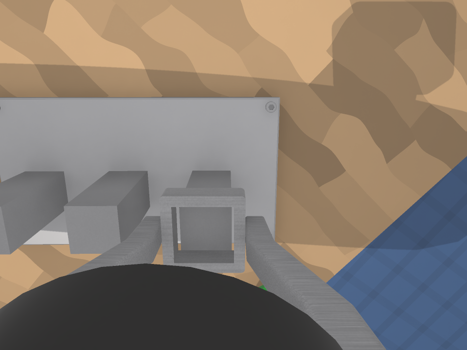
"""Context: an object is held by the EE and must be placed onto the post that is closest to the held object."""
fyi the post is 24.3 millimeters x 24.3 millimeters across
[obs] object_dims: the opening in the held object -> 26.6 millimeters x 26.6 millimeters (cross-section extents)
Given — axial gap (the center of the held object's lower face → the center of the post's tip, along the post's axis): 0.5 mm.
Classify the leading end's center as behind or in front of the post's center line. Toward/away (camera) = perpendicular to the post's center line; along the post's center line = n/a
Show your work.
Leading end at (205, 224), post at (206, 229)
Gap along the axis ≈ 0.5 mm
Pushed straight on, it lands at (205, 224)
Its miss has a component of 5.1 px toward the viewer
Scale that way ≈ 1.96 px/mm
Offset = 5.1 / 1.96 = 2.6 mm
Answer: In front
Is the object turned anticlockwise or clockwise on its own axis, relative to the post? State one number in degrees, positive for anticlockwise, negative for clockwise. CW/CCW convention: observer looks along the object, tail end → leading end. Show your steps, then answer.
Across its leading end, its midline runs from (166, 224) to (244, 224)
Matched to the post, that would run from (166, 224) to (244, 224)
So it's rolled about 0°
Answer: 0
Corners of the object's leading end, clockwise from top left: (164, 187), (244, 187), (244, 259), (168, 259)
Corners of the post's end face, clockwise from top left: (179, 205), (231, 205), (231, 252), (181, 253)
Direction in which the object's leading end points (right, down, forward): [0.00, -0.27, 0.96]
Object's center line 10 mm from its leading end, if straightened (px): (204, 234)
